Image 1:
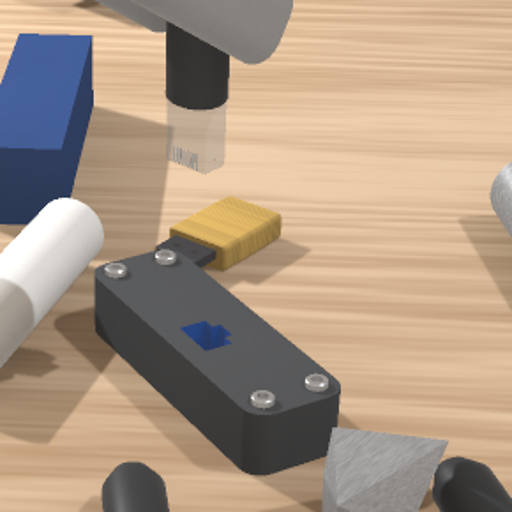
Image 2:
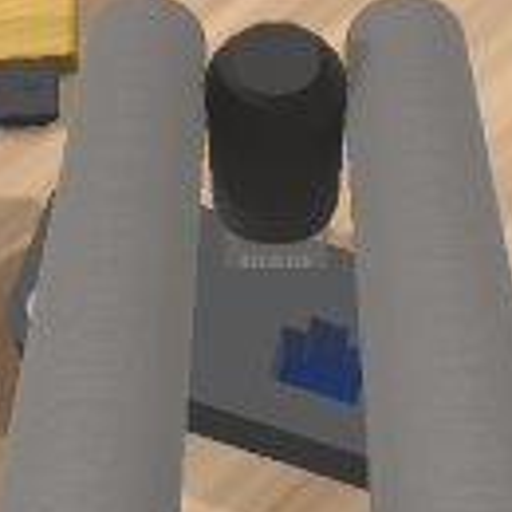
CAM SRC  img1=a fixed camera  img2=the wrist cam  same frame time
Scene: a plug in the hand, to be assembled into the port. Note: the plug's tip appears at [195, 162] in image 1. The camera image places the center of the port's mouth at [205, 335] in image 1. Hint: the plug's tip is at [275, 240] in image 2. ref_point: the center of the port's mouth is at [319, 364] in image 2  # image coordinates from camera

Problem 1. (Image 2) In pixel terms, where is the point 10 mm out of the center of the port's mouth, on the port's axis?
[320, 340]
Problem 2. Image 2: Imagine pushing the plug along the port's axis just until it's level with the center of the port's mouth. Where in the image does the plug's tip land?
[275, 354]
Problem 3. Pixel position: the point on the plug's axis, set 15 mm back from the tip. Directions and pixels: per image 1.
[196, 98]
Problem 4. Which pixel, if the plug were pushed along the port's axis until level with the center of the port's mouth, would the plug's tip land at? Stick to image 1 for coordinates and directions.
[191, 325]
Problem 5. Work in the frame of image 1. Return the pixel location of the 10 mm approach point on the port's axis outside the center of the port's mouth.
[206, 298]
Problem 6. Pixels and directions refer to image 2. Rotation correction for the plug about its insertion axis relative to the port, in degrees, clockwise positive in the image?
+17
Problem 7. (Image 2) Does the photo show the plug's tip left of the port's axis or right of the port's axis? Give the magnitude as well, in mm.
5.9 mm left
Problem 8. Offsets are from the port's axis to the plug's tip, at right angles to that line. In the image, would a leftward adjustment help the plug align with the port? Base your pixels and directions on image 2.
No
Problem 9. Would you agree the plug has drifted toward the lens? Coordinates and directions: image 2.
No
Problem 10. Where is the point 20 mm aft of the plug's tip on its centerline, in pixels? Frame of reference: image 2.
[275, 171]
